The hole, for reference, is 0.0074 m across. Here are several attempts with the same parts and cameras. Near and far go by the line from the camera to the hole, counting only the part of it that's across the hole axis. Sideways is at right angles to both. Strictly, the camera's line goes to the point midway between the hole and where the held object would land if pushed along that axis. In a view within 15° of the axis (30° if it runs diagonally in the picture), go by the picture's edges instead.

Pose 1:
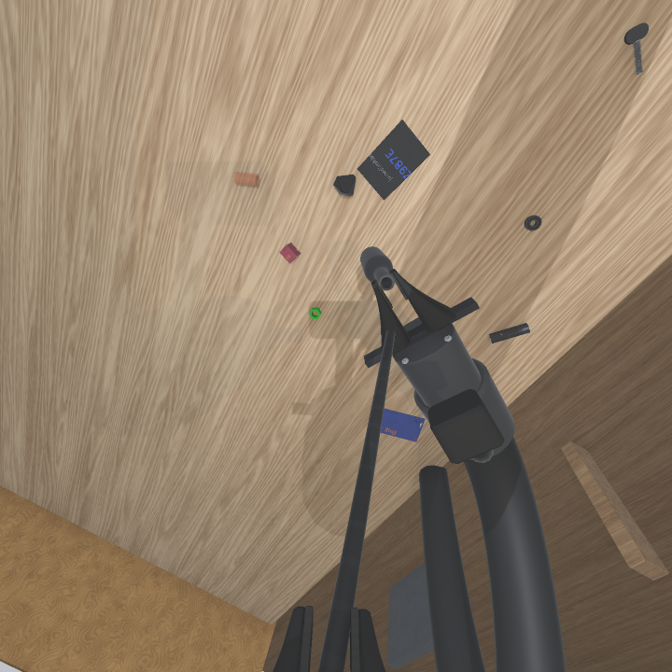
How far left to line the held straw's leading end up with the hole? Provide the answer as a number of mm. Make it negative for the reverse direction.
-10.6
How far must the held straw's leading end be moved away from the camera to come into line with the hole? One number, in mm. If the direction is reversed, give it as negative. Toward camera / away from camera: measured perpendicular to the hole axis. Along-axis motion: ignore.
-18.7
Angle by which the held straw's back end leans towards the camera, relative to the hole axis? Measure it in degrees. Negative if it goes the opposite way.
-3.0
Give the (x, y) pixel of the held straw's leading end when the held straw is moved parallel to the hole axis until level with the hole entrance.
(383, 314)

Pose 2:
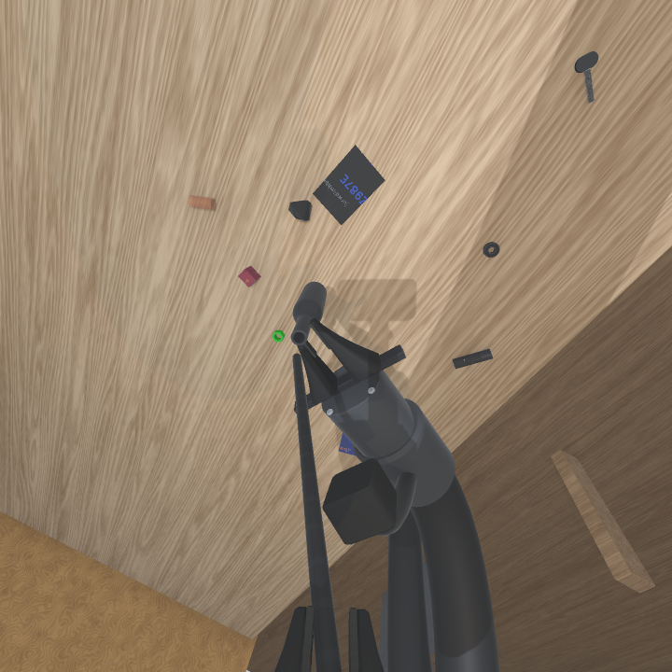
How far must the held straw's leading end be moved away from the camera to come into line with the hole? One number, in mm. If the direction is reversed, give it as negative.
-8.2
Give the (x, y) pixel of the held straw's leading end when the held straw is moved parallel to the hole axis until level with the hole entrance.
(298, 350)

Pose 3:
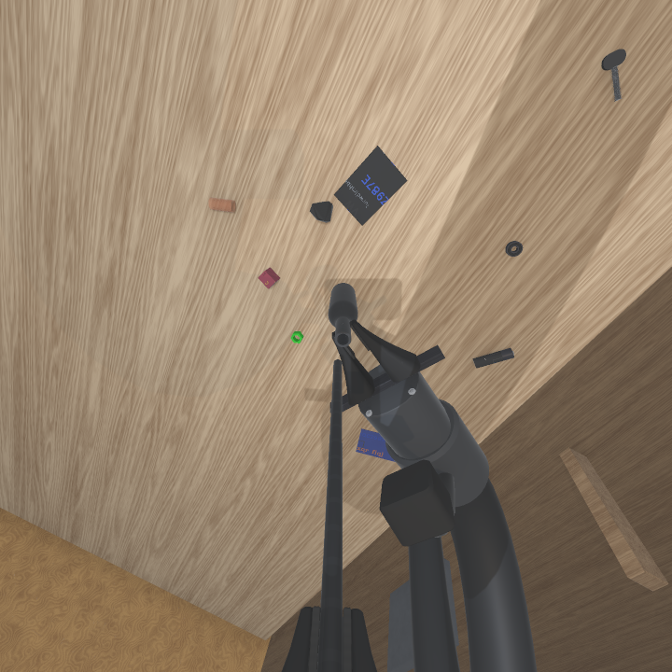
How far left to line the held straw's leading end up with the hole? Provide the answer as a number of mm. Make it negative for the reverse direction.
-2.8
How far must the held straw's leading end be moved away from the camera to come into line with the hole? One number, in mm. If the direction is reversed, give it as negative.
-12.3
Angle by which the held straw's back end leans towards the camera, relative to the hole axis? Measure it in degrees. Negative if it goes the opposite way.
0.0
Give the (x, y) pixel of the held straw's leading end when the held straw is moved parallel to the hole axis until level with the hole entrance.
(338, 357)

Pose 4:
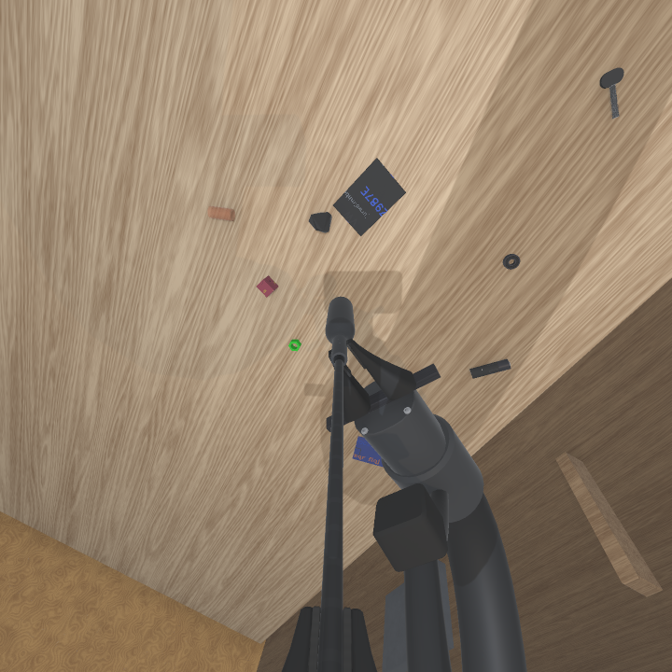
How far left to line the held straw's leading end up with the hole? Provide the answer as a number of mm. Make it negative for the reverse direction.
0.0
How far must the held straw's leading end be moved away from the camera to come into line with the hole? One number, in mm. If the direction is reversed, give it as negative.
0.0
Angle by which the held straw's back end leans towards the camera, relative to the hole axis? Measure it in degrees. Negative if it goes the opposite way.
0.0
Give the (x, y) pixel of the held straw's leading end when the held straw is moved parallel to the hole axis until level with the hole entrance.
(339, 360)

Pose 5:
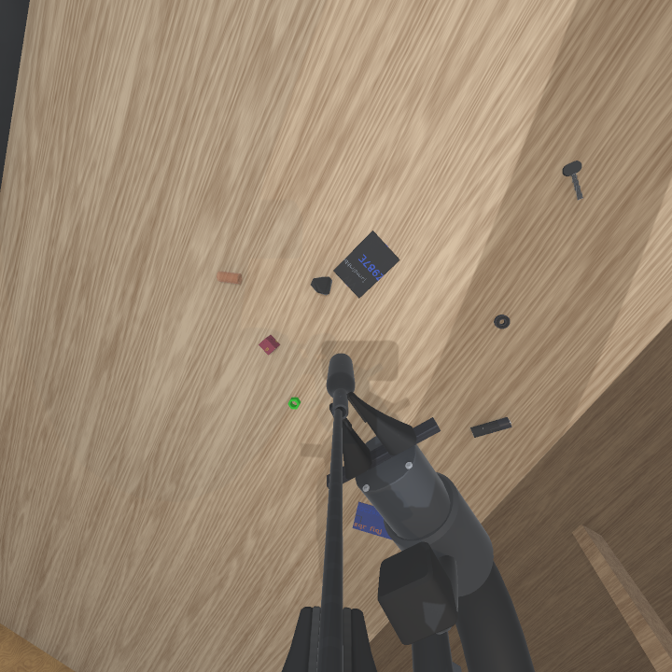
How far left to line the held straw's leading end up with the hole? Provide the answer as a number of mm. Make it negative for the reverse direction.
-1.5
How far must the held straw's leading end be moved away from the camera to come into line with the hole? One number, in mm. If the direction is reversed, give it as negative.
0.0
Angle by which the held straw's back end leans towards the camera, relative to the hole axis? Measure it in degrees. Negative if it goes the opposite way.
3.7
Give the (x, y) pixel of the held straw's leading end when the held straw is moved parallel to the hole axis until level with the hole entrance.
(338, 412)

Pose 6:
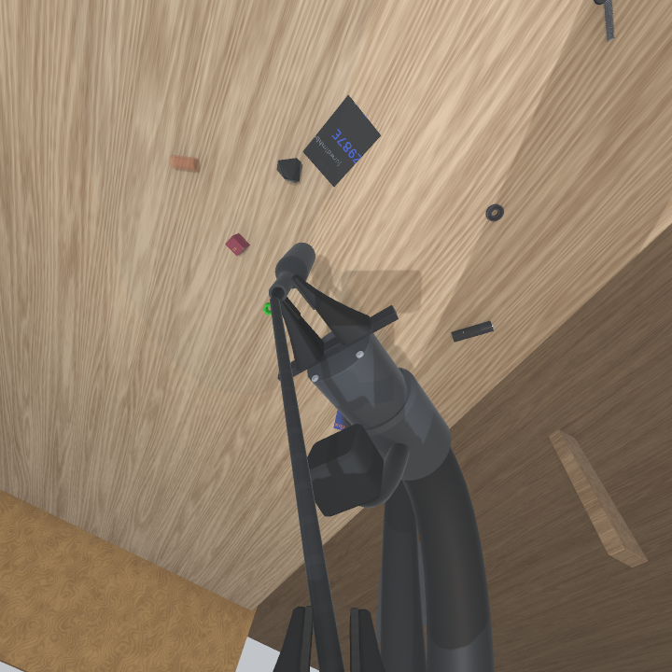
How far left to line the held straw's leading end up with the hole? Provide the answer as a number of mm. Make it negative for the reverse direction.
-0.4
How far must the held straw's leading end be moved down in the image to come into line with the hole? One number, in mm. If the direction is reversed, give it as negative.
-1.6
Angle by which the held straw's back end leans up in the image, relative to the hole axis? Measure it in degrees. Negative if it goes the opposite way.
-15.7
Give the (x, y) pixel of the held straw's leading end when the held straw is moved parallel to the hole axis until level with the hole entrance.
(277, 296)
